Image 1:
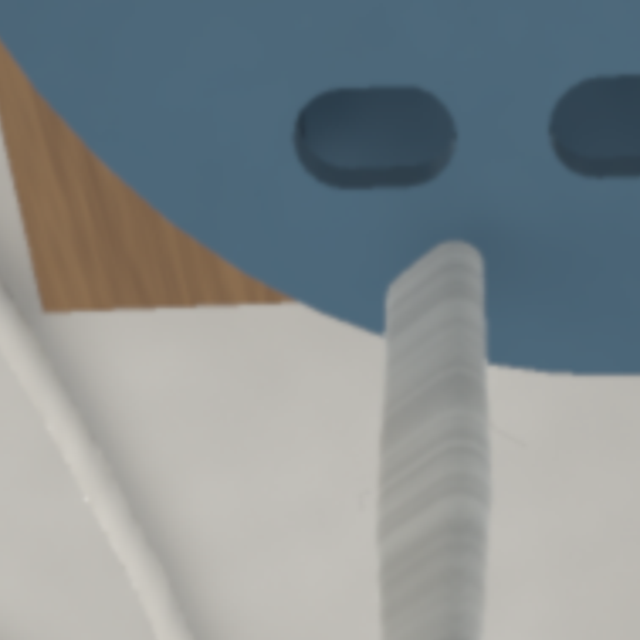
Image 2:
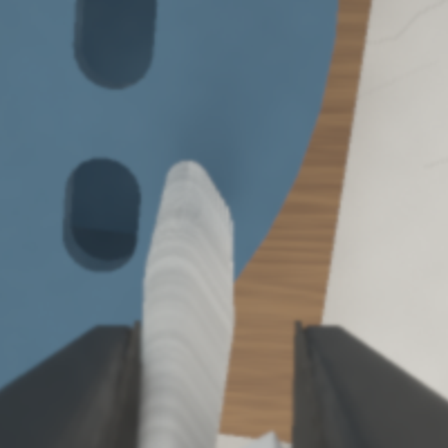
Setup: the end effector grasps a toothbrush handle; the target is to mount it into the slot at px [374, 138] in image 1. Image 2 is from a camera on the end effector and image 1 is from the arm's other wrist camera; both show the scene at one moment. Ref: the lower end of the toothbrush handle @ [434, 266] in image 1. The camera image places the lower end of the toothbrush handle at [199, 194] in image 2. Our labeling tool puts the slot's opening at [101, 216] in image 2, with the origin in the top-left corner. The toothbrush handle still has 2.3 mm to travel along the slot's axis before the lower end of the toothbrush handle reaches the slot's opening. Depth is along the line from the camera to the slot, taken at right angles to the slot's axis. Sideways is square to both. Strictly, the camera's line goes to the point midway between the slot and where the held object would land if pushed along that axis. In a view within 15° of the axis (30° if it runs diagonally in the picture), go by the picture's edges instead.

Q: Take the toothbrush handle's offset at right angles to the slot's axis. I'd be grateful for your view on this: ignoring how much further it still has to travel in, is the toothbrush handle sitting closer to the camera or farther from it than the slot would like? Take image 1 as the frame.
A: farther
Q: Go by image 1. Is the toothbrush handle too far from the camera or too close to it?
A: Too far from the camera, by 15.0 mm.
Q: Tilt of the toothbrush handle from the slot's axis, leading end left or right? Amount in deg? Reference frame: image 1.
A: 1.6 degrees left
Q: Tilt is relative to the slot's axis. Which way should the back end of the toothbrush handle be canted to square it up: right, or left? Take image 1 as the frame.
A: It should be canted left.
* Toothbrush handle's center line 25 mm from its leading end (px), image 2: [195, 236]
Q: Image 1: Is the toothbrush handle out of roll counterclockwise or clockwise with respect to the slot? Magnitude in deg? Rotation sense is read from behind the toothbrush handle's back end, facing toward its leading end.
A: 37.4 degrees counterclockwise
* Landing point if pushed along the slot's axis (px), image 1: [434, 258]
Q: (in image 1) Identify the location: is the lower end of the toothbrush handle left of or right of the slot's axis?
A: Right
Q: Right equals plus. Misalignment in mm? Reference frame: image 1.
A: 8.9 mm
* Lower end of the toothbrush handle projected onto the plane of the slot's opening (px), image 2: [200, 191]
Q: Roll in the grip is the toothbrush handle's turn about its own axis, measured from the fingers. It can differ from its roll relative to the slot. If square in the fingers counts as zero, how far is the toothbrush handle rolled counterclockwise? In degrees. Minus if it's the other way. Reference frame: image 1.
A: +31.1
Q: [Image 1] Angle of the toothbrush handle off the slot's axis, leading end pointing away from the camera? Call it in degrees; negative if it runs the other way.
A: -3.3
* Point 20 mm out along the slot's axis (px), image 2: [78, 251]
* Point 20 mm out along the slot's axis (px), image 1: [365, 205]
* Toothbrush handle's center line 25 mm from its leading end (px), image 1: [433, 374]
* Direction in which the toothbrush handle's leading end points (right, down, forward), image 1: [0.00, -0.64, 0.76]
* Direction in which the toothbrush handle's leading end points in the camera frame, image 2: [0.00, -0.34, 0.94]
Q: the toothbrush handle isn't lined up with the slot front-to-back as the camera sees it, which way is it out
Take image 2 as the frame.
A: forward, toward the camera
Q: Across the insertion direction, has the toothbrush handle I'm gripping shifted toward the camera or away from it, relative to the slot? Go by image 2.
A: It has shifted toward the camera.
